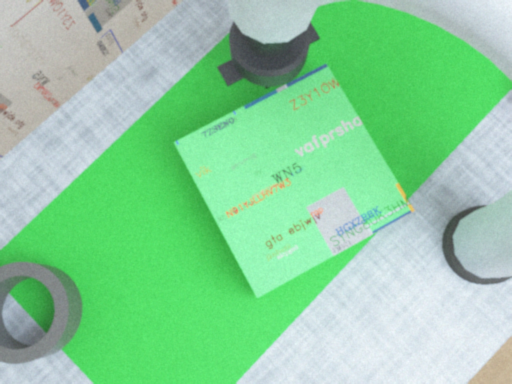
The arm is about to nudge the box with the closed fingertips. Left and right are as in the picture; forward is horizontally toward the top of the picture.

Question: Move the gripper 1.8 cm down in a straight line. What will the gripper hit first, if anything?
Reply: The table
